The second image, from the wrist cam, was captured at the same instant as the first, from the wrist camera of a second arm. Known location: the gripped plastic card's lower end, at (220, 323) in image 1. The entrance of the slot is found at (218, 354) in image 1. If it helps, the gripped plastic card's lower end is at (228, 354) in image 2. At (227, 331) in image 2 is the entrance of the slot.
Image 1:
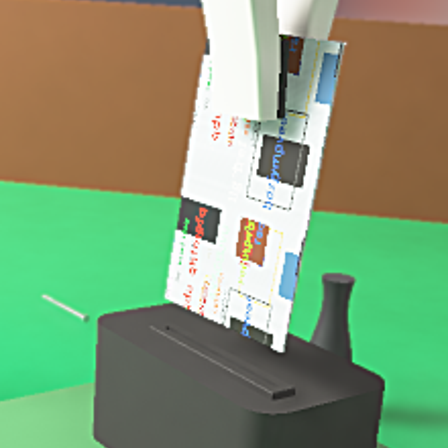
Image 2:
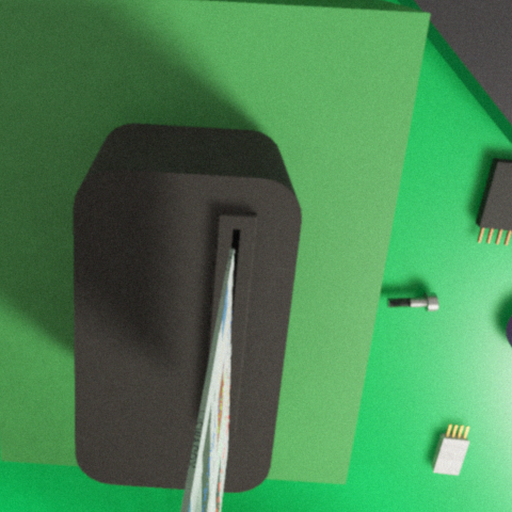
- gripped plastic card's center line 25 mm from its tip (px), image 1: (235, 243)
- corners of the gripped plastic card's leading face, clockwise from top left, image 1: (167, 299), (170, 299), (280, 351), (278, 351)
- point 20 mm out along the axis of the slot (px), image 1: (223, 292)
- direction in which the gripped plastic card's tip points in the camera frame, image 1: [-0.15, 0.95, 0.27]
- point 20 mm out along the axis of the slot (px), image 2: (230, 381)
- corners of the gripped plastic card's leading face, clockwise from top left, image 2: (229, 254), (233, 254), (227, 444), (224, 444)
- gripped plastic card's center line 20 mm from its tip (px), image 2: (220, 411)
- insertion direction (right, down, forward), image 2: [0.04, -0.35, 0.94]
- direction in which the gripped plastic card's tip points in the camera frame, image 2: [0.15, -0.34, 0.93]
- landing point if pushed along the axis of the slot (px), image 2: (227, 331)
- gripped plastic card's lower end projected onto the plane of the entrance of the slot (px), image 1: (218, 354)

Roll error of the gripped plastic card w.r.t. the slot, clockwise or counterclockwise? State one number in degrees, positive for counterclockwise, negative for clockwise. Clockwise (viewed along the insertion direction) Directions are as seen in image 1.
3

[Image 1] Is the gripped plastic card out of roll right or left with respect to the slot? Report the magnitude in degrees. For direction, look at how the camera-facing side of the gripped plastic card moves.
3 degrees right

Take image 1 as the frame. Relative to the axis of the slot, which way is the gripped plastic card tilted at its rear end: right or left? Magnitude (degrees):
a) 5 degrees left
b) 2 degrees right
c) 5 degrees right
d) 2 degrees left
c

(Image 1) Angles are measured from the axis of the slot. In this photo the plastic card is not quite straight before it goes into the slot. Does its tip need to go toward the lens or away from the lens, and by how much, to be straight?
Away from the lens, 4°

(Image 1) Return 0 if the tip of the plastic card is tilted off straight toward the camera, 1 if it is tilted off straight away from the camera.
0

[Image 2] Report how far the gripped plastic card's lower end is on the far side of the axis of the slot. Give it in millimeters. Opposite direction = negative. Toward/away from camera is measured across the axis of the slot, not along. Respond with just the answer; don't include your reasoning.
0

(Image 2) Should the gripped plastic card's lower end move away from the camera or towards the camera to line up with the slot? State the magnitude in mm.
0 mm

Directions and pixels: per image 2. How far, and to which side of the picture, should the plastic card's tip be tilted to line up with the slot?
6° to the left

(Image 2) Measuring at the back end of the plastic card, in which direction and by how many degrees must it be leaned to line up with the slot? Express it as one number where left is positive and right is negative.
-6°
